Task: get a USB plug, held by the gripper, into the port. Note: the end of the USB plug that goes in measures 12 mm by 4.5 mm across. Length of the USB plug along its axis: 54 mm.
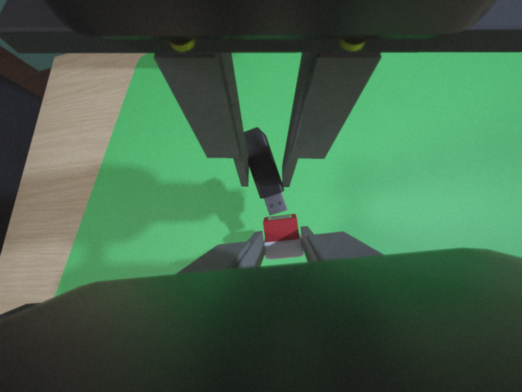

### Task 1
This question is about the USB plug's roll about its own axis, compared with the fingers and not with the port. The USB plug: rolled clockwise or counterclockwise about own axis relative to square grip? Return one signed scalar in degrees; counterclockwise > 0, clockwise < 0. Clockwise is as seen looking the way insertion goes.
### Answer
-6

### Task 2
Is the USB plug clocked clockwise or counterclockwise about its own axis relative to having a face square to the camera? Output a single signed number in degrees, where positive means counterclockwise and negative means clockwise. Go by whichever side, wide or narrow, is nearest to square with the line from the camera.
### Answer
-6

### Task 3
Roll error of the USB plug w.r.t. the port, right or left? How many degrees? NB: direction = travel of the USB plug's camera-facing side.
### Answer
2 degrees left
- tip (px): (278, 212)
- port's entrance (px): (279, 217)
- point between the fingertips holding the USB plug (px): (265, 176)
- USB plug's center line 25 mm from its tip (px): (265, 174)
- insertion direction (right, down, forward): [0.14, 0.98, 0.11]
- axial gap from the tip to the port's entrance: 3.0 mm
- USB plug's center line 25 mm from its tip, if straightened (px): (273, 173)
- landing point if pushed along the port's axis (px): (279, 216)
